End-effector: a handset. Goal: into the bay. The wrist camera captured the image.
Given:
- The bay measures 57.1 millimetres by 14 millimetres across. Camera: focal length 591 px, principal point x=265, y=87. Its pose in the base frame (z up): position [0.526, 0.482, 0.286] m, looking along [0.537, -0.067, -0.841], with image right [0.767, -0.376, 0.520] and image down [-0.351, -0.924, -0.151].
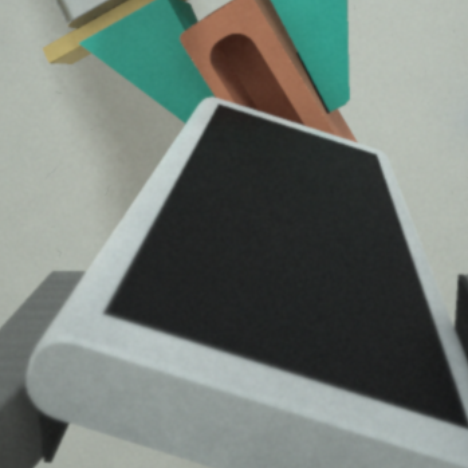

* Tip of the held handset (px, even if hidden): x=291, y=141
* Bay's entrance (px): x=275, y=122
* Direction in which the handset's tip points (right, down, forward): [0.07, -0.23, 0.97]
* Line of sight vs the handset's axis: 18.7°
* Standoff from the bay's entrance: 11 mm
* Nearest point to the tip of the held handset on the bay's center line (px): x=273, y=134
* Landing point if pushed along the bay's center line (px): x=292, y=129
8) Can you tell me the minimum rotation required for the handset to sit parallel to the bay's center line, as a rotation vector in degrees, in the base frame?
[0, 0, 0]
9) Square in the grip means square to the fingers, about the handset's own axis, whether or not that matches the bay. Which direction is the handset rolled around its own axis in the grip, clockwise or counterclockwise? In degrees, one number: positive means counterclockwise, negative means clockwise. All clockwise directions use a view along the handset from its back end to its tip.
-17.7
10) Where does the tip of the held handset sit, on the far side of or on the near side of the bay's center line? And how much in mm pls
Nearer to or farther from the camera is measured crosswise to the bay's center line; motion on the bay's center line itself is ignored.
Far side, 1 mm
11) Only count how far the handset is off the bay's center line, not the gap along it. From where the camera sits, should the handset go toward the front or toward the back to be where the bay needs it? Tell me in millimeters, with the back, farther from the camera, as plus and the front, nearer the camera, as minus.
-1 mm
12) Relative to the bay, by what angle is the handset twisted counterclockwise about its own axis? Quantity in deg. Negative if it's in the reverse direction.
41.4
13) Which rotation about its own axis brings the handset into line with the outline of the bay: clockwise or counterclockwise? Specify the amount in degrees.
Clockwise, 41.4°
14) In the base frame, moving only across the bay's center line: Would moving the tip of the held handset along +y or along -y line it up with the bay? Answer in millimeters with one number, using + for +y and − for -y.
4
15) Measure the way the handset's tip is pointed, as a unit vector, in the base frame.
[0.65, 0.12, -0.75]
